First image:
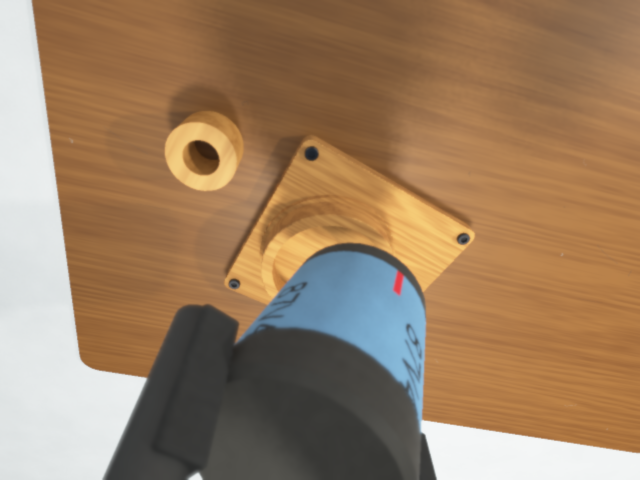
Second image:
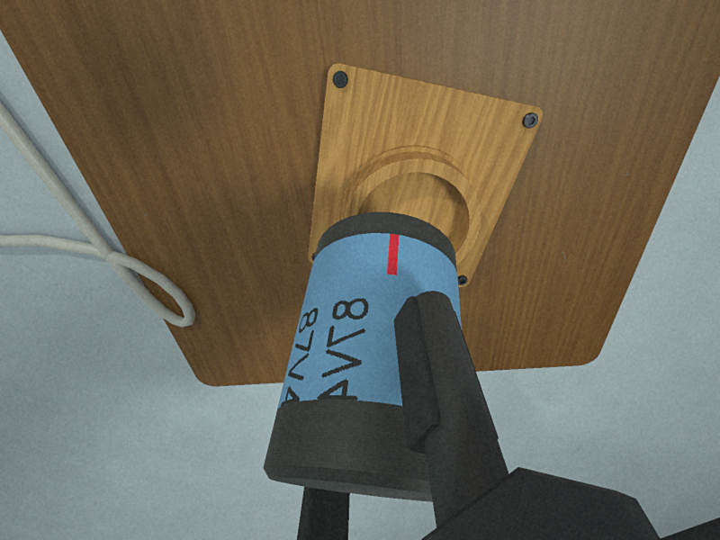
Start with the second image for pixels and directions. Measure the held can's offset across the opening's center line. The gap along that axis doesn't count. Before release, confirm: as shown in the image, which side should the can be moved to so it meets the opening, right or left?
Right

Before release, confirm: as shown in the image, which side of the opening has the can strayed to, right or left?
Left

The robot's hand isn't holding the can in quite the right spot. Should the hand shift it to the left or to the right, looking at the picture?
It should shift it to the right.

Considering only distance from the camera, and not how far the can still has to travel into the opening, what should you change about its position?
Move it farther from the camera

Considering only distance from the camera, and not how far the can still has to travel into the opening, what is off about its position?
It is too close to the camera

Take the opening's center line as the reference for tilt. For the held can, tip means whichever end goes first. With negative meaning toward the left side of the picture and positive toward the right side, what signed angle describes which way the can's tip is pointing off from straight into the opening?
+9.8°

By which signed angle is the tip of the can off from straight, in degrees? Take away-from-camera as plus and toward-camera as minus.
-18.8°
